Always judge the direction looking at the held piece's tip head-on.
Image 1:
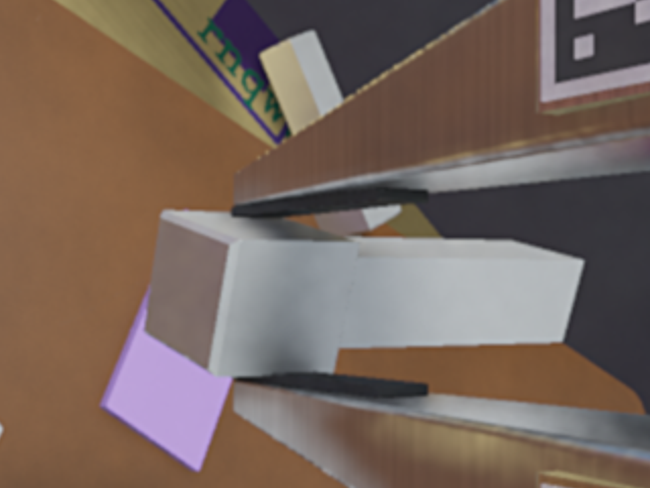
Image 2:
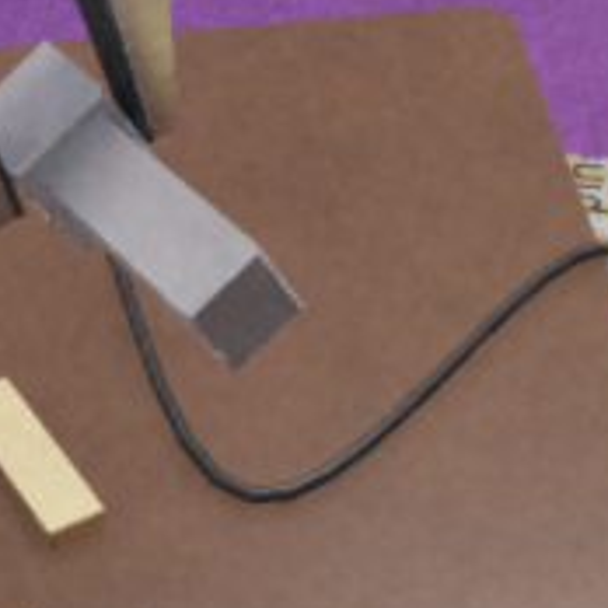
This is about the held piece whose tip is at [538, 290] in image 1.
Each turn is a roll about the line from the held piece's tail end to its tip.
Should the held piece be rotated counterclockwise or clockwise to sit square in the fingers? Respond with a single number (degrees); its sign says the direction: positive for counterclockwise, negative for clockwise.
-16.0

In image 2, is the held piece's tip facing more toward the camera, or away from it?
Toward
